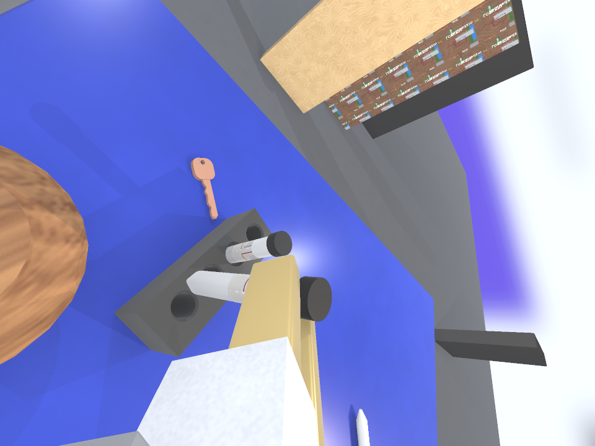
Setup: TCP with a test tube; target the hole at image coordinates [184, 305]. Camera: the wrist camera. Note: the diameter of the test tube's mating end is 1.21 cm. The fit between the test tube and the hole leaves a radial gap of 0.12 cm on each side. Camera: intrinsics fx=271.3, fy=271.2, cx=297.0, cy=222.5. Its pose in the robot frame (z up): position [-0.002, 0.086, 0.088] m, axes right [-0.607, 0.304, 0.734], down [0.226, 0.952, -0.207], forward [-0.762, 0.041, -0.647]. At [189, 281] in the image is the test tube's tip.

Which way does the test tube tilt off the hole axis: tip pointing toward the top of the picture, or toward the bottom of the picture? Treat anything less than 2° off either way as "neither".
Up
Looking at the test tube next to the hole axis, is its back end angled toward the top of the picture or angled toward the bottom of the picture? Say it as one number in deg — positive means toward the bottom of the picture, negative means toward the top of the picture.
8
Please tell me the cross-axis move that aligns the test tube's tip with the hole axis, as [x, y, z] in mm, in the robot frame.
[0.3, 13.8, 0.0]
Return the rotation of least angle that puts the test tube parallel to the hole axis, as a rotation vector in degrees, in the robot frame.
[9, 0, 0]
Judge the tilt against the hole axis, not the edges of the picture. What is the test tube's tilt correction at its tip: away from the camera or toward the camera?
The tip needs 3° away from the camera.
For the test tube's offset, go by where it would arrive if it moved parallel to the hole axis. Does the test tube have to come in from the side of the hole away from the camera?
No
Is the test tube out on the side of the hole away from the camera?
No
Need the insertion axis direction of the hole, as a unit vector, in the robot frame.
[0.00, 0.00, -1.00]
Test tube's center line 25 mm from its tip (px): [216, 284]
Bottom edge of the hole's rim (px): [184, 319]
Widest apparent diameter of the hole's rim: 27 px
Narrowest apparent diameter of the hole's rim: 24 px
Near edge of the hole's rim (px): [171, 307]
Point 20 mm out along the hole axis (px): [202, 305]
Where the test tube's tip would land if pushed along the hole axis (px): [177, 282]
